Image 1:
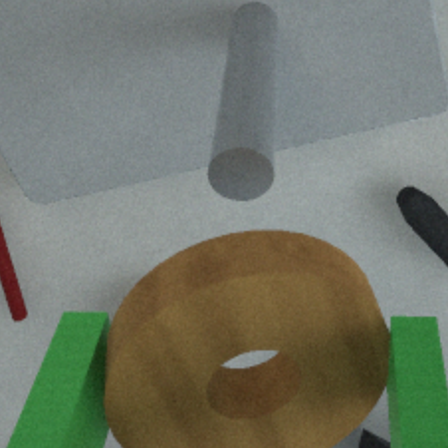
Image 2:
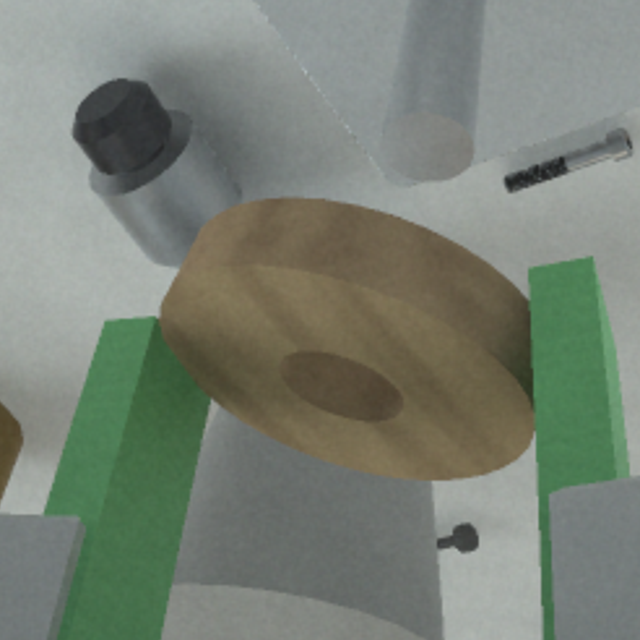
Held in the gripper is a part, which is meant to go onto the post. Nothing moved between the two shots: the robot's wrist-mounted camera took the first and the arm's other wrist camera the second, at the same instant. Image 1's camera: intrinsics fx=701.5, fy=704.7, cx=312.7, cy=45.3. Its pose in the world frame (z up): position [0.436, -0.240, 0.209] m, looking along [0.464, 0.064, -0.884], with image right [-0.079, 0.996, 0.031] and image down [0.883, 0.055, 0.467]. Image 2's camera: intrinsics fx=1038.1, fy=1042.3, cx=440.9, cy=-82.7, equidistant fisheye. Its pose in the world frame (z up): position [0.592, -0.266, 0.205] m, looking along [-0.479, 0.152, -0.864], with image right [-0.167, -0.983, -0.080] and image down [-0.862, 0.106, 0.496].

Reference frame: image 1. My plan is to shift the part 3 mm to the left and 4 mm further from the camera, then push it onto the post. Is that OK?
No. That move goes the wrong way. Tilt the part's tail end 11 degrees to the left and 3 degrees further from the camera, pivoting on its leading end. Move the part 3 mm to the left and 4 mm nearer to the camera. Then push it straight on.
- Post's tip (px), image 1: (241, 174)
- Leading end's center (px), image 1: (246, 335)
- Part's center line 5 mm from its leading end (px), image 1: (251, 366)
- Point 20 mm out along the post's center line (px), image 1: (232, 263)
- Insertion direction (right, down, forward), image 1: [-0.03, -0.47, 0.88]
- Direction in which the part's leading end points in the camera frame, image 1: [-0.22, -0.43, 0.88]
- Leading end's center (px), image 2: (366, 320)
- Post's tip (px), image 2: (427, 148)
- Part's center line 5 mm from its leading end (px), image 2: (350, 363)
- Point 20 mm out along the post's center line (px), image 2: (409, 276)
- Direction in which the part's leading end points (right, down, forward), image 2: [0.25, -0.55, 0.80]
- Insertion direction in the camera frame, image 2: [0.08, -0.50, 0.86]
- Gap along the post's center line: 29 mm
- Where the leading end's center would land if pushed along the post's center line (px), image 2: (399, 124)
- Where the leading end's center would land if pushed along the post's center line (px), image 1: (255, 194)
